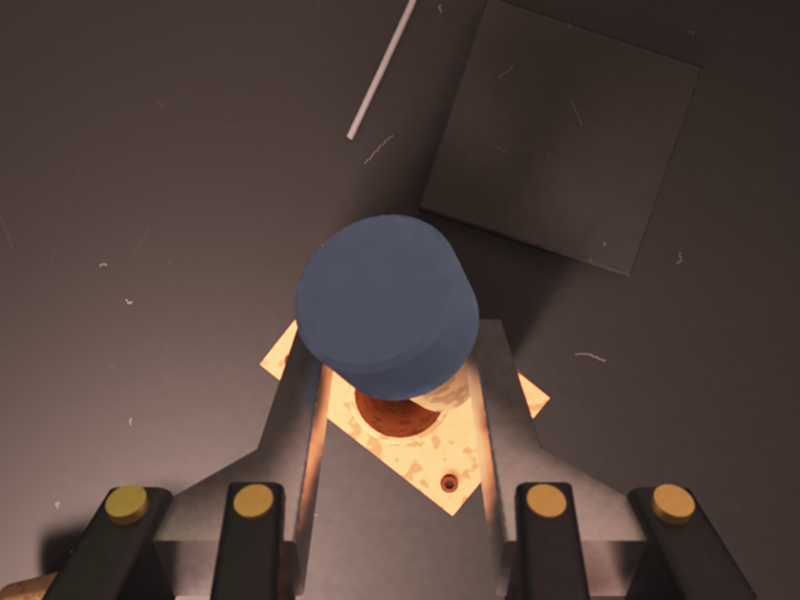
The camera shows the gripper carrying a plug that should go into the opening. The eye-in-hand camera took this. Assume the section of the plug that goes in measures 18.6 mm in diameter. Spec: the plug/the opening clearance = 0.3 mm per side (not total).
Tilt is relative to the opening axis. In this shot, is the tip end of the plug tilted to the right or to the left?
It's tilted to the right.
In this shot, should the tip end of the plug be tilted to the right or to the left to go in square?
It should be tilted to the left.
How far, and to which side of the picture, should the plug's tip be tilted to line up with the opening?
18.1° to the left
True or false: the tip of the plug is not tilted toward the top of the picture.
True
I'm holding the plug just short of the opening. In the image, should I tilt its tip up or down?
Up
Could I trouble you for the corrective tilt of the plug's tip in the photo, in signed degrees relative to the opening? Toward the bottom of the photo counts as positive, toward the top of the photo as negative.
-28.4°
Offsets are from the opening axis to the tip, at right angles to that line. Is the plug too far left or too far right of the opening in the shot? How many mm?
Right, 8.6 mm
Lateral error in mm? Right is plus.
8.6 mm
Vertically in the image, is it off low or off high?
High
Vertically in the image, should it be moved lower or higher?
Lower
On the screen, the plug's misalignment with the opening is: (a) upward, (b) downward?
(a) upward
